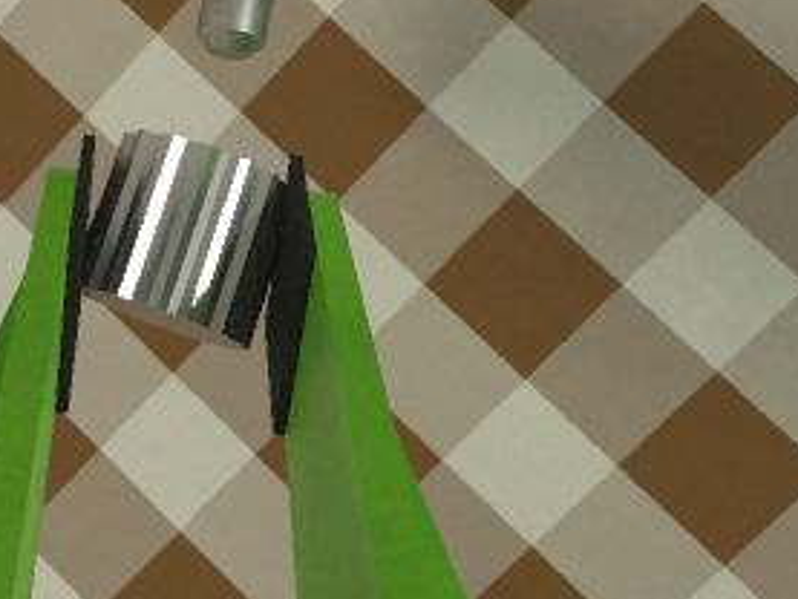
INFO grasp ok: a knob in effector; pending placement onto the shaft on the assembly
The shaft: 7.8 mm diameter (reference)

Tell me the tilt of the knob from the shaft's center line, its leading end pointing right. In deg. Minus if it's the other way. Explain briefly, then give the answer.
Leading end at (209, 166)
10 mm back along its center line: (180, 251)
If it were straight, that would be at (193, 255)
The difference has a component of 13.5 px left
At about 9.24 px/mm, that's 13.5 / 9.24 = 1.5 mm
Its tail end leans asin(1.5 / 10) = 9° that way, so its leading end points right
=> 9
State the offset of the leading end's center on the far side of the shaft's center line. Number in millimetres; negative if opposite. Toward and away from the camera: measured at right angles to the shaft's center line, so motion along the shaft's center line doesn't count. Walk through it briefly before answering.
Leading end at (209, 166), shaft at (227, 53)
Gap along the axis ≈ 11.7 mm
Pushed straight on, it lands at (228, 66)
Its miss has a component of 12.1 px away from the camera
Scale that way ≈ 2.47 px/mm
Offset = 12.1 / 2.47 = 4.9 mm
=> 4.9
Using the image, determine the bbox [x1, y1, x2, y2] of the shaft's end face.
[207, 46, 248, 60]
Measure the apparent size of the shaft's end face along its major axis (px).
41 px
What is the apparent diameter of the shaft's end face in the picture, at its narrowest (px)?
11 px
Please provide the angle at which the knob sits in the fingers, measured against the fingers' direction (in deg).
51°
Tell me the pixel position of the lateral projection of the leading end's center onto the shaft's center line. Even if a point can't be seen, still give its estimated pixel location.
(208, 156)
